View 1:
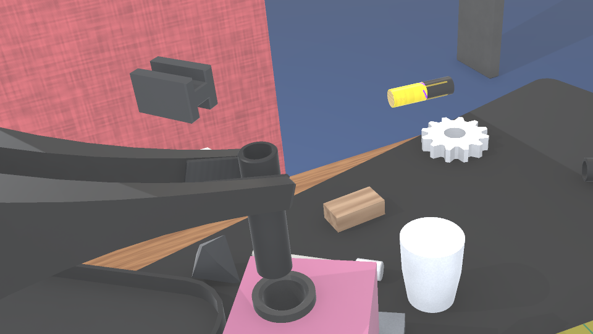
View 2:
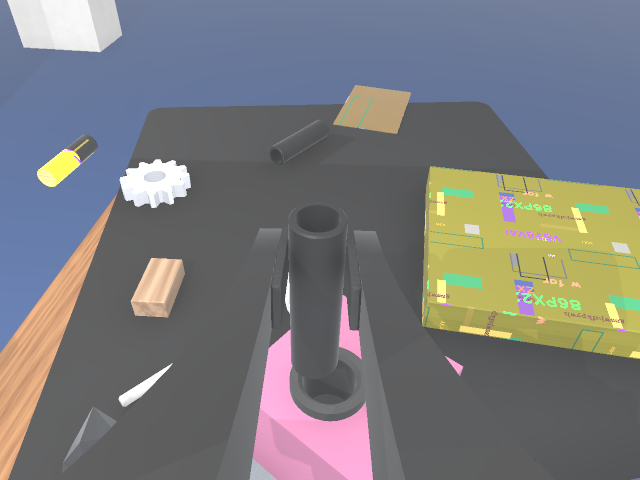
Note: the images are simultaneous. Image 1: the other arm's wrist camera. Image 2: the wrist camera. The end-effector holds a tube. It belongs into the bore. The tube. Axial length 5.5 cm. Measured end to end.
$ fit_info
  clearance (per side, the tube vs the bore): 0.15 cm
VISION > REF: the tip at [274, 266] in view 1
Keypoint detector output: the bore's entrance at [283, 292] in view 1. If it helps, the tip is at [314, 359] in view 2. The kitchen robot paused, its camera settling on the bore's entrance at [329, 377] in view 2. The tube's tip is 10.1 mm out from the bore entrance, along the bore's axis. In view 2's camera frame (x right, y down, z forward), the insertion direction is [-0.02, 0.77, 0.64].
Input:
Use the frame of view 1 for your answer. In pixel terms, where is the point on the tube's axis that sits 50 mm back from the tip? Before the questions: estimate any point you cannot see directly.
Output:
[259, 163]

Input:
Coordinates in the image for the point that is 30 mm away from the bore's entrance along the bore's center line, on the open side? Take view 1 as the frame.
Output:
[275, 234]

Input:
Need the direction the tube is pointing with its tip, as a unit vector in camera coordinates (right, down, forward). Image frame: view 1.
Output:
[0.09, 0.84, 0.54]

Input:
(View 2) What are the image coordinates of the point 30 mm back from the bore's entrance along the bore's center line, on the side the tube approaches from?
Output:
[333, 316]

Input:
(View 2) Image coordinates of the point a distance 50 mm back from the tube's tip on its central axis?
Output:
[317, 235]

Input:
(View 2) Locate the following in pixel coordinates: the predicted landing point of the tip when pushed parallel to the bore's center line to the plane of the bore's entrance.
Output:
[314, 378]

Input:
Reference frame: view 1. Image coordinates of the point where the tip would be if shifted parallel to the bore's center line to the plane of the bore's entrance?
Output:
[277, 285]

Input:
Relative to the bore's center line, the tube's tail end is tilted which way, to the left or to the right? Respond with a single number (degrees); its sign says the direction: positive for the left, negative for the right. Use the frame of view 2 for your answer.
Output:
0

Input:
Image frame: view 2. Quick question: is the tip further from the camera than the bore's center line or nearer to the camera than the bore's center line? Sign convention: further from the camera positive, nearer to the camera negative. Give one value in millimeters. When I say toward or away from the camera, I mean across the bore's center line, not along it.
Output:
-0.4
